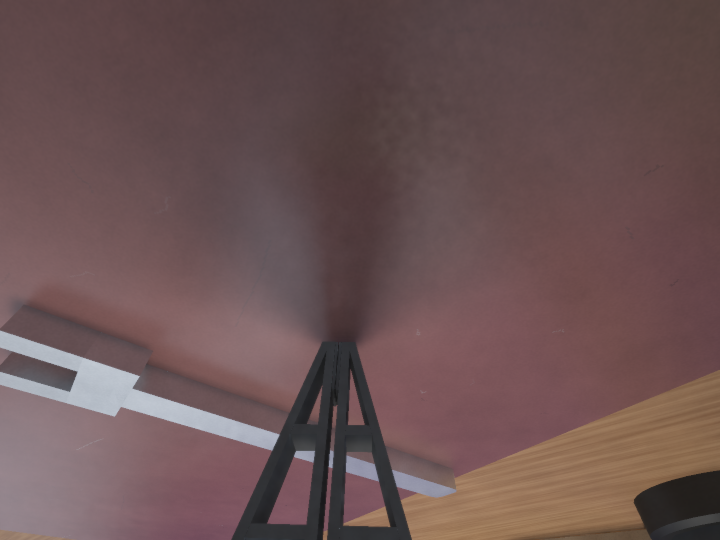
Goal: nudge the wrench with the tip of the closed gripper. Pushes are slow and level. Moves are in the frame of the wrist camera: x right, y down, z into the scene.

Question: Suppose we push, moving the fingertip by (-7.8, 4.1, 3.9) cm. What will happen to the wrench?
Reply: It slides, and turns counterclockwise by about 20° (seen from above).

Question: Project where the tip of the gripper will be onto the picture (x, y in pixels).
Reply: (172, 421)

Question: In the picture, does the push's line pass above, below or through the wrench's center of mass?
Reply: Above it

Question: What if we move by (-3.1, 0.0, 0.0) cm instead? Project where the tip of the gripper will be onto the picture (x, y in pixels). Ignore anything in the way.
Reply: (249, 351)

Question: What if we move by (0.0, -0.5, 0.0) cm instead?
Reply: (339, 337)
